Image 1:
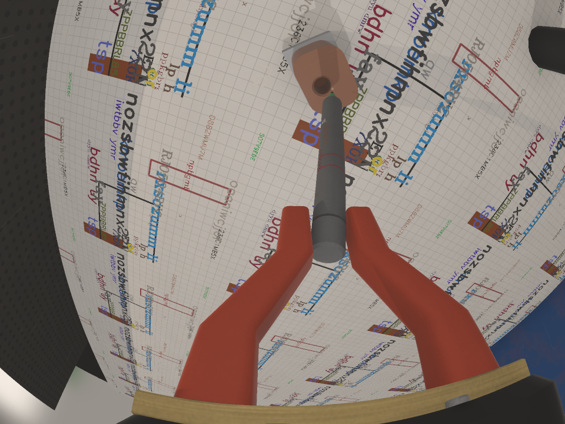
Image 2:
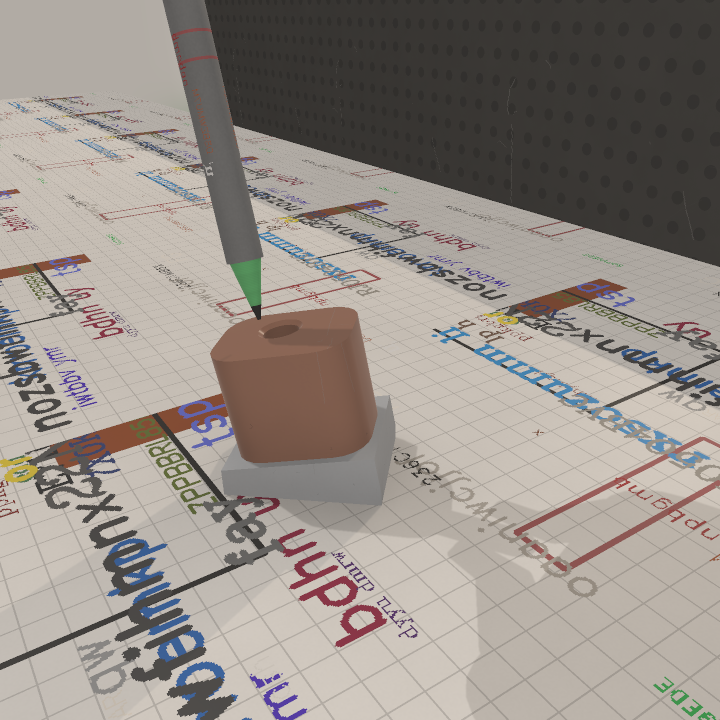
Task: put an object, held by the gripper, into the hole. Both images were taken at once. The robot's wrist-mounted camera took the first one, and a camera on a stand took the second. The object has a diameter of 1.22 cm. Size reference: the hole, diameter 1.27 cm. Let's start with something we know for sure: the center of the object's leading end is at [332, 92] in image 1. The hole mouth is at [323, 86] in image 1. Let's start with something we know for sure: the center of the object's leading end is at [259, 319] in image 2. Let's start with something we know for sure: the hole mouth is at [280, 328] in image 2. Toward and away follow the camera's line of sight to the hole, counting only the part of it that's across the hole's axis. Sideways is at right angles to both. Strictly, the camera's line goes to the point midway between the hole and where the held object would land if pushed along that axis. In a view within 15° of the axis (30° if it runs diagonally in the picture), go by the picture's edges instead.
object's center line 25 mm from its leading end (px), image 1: [332, 108]
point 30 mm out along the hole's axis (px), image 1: [329, 98]
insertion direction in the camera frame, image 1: [0.00, -0.65, 0.76]
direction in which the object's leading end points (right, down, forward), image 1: [0.15, -0.74, 0.66]
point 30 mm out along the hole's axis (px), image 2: [258, 243]
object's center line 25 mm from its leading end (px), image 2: [241, 244]
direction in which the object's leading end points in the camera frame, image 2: [0.20, 0.95, 0.22]
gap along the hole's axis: 6 mm
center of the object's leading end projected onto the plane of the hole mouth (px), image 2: [263, 335]
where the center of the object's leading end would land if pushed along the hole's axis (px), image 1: [330, 90]

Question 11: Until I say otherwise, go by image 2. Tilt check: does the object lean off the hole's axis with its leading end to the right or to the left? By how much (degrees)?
1° left

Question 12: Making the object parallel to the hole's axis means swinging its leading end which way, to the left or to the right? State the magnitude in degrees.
1° right

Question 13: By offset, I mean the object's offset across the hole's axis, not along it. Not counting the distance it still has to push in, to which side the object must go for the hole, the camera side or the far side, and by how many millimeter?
To the far side, 2 mm.

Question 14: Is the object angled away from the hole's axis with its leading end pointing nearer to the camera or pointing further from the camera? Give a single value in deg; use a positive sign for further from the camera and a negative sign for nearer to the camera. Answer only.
-11

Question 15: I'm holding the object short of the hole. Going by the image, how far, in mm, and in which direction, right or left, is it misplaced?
6 mm, left

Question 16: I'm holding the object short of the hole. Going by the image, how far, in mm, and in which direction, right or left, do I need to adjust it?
6 mm, right
